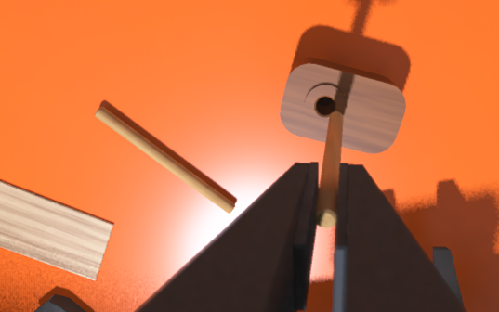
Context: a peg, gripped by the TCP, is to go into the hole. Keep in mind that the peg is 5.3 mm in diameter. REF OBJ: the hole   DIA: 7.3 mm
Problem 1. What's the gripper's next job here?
Tilt the peg's back end 4 degrees right and 5 degrees up in the image, pivoting on its tip. Shift the peg 4 mm left and 4 mm up in the image. Then guide it straight in.
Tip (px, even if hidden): (336, 117)
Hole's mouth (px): (325, 106)
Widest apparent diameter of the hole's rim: 20 px
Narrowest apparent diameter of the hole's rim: 19 px
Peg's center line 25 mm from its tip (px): (333, 144)
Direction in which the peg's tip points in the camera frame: [0.08, -0.46, 0.88]
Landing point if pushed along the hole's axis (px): (336, 116)
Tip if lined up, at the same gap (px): (325, 107)
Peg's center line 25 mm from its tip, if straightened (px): (339, 137)
